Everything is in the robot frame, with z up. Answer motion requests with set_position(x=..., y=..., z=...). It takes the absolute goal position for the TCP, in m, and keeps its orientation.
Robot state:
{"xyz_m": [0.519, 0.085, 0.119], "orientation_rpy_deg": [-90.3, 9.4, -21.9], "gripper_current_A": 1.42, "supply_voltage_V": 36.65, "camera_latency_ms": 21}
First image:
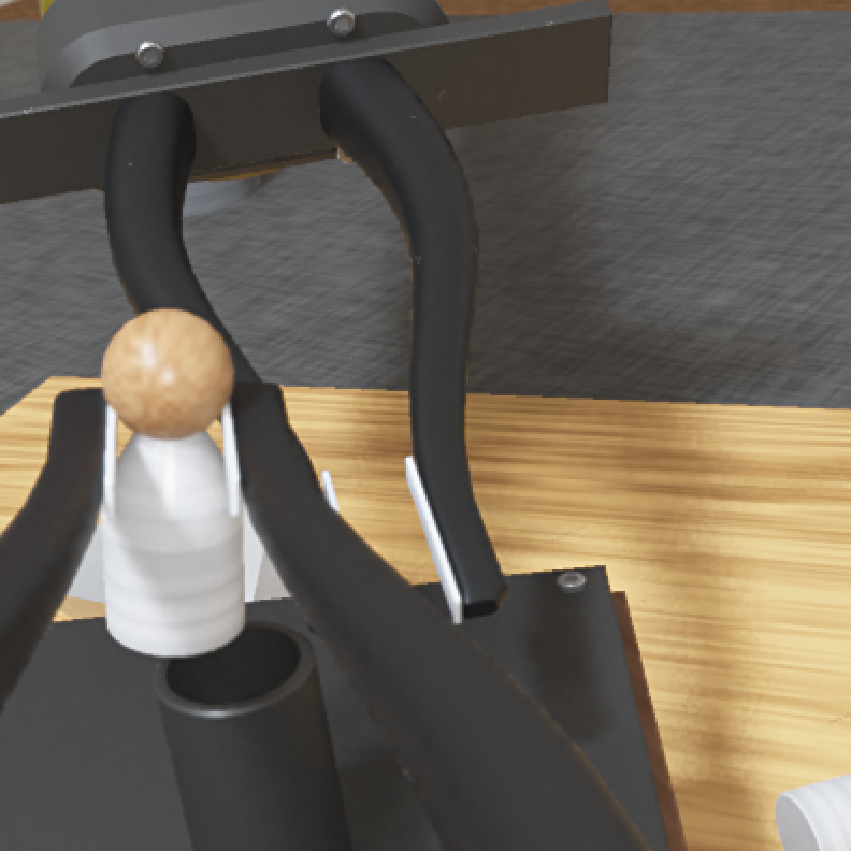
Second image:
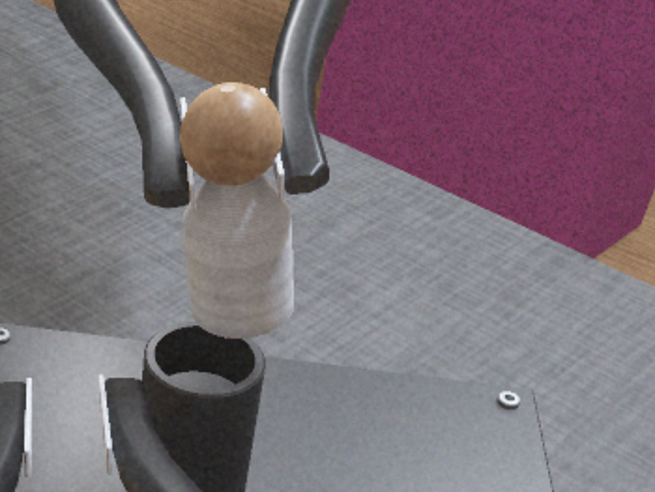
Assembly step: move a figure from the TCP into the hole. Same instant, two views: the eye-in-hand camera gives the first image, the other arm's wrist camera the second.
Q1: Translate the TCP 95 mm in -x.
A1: set_position(x=0.424, y=0.085, z=0.119)
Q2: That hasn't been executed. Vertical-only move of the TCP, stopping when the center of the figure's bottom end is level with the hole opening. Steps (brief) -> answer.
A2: Now at [0.519, 0.085, 0.119]
Move by [0.000, 0.000, -0.008]
x: 0.519 + 0.000 = 0.519
y: 0.085 + 0.000 = 0.085
z: 0.119 - 0.008 = 0.111
Answer: set_position(x=0.519, y=0.085, z=0.111)
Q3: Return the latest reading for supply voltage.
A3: 36.65 V
